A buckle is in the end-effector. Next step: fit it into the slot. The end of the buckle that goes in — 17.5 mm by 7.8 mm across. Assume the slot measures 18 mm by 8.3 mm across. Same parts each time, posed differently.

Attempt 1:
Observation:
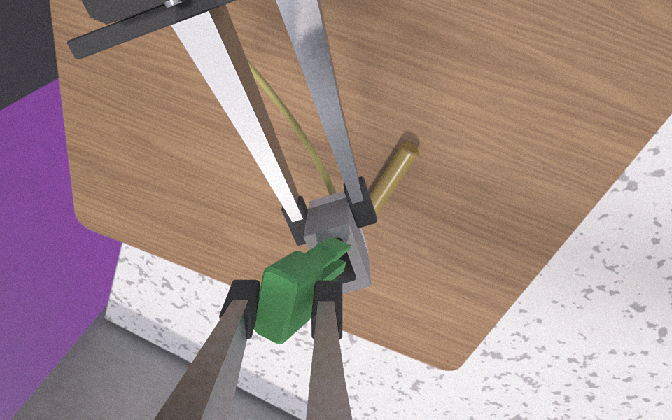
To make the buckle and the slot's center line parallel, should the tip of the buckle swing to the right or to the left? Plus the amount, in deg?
24.4° left

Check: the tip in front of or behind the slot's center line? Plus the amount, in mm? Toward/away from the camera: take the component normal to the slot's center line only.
2.4 mm in front
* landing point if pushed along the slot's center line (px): (335, 255)

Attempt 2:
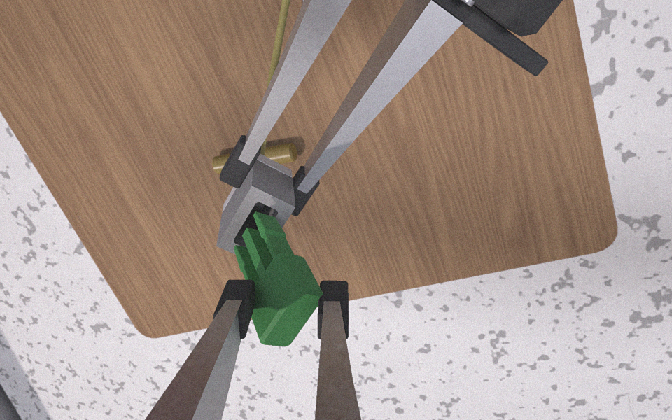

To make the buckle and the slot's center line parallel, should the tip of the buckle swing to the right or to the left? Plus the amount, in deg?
16.6° right

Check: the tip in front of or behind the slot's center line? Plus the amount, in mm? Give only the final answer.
0.0 mm
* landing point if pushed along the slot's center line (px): (254, 226)

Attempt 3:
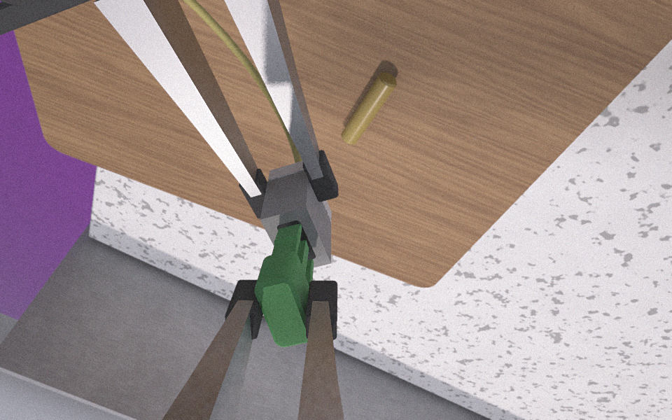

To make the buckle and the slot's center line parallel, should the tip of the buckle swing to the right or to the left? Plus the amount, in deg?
2.6° left

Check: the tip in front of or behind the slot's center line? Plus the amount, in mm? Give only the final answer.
0.1 mm behind
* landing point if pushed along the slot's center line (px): (296, 242)

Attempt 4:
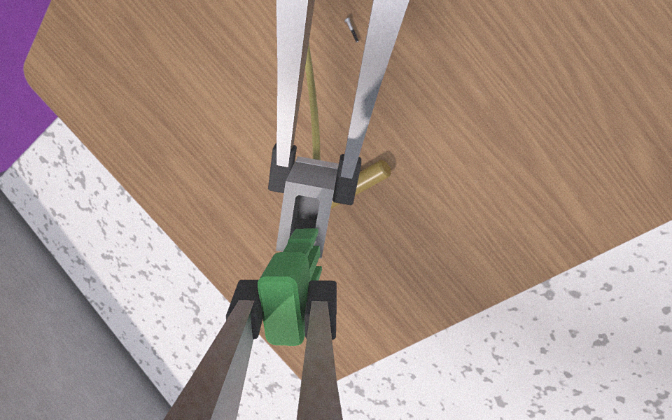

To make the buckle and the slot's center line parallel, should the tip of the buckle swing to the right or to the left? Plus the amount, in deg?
5.1° left

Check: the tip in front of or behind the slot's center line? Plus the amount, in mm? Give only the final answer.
8.5 mm behind
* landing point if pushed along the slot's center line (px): (309, 245)

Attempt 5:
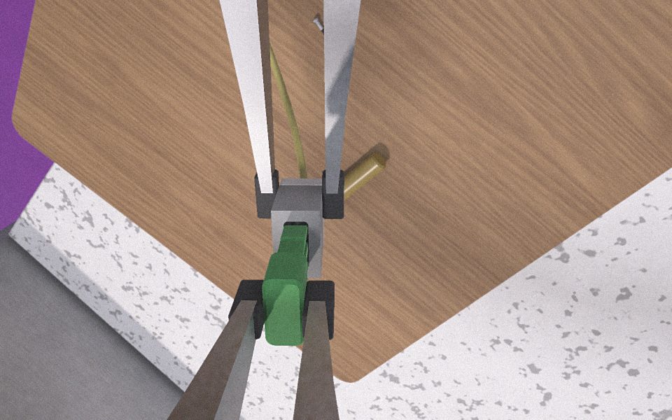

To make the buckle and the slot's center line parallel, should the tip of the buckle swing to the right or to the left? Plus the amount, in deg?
0.0°

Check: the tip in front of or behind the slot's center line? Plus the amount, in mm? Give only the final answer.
0.0 mm
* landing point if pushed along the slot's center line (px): (296, 245)

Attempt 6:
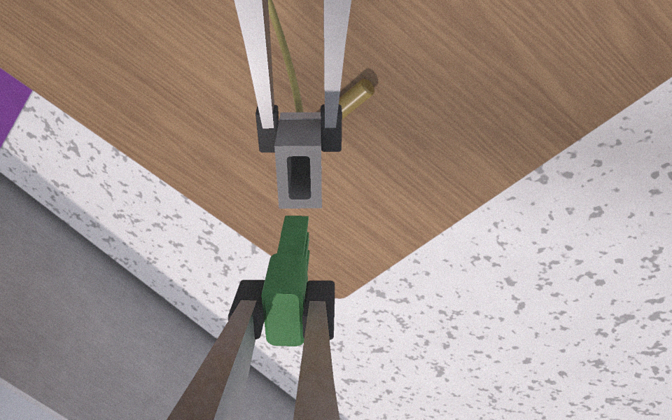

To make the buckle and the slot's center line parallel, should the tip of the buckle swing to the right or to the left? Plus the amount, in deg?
3.5° left

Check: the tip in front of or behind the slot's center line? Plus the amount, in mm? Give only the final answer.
9.5 mm behind
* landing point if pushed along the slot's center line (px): (299, 200)

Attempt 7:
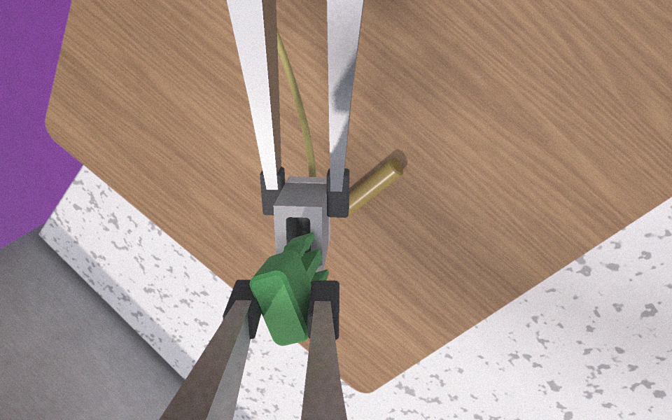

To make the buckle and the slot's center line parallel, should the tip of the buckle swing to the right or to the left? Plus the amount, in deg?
6.9° left

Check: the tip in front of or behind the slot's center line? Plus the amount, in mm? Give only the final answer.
3.1 mm behind
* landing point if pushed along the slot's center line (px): (311, 253)

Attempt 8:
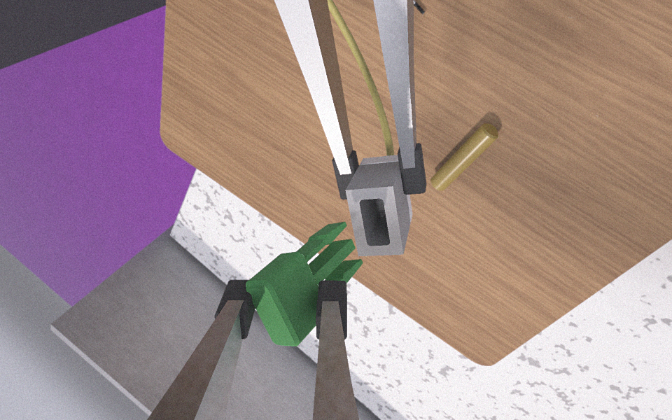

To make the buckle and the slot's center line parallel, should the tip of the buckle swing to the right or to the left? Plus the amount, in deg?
15.9° left

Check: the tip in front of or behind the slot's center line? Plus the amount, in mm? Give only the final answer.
5.4 mm behind
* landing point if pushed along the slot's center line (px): (352, 228)
